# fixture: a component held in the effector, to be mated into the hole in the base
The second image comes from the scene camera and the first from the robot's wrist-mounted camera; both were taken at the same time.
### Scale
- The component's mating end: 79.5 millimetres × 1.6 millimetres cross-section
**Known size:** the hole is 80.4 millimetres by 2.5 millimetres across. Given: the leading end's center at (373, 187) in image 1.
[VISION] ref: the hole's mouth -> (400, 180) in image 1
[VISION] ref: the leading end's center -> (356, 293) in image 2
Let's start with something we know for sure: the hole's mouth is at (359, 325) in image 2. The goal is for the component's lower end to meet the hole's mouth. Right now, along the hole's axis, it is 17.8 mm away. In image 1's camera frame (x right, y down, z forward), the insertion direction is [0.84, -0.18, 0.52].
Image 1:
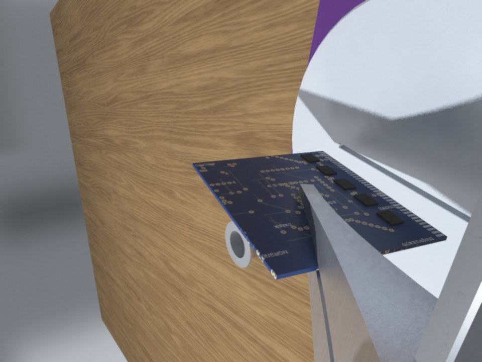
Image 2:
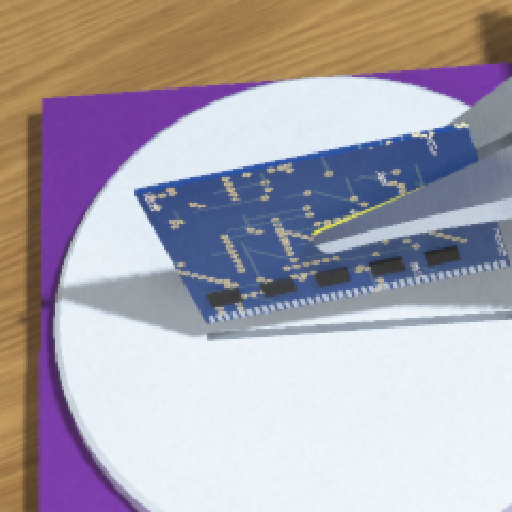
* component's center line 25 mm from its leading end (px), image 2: (337, 247)
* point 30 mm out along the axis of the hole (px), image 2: (354, 270)
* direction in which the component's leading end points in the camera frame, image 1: [0.91, -0.11, 0.40]
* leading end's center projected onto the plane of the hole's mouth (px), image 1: (400, 180)
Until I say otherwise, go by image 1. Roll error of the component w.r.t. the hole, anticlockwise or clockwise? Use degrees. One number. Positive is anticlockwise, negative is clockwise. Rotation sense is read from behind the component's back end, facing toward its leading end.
3
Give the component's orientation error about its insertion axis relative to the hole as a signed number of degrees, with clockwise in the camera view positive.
-3°
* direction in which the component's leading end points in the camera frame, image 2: [0.24, 0.48, 0.84]
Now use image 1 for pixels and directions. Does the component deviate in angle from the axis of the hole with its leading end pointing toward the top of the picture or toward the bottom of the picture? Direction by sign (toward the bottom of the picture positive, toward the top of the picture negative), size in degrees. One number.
5
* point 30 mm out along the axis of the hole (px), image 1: (354, 192)
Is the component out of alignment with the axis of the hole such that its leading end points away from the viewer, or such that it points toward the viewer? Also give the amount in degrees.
7° toward
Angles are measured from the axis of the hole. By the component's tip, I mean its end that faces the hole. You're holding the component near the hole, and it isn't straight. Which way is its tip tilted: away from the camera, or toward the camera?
toward
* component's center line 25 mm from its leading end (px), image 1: (325, 194)
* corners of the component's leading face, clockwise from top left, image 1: (325, 152), (443, 233), (442, 237), (324, 154)
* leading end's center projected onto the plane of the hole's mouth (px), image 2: (359, 325)
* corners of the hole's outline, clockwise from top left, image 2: (210, 331), (508, 310), (509, 318), (210, 340)
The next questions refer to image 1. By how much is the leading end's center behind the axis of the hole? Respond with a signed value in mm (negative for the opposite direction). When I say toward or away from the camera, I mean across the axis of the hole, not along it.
0.0
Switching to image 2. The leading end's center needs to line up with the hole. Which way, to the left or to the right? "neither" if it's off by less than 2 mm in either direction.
neither
